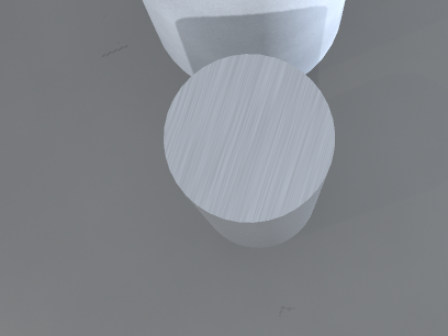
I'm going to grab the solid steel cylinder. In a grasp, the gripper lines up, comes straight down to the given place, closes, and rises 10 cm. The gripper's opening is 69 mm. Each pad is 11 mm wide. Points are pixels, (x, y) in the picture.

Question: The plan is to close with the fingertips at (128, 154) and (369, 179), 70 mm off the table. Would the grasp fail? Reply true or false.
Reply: false
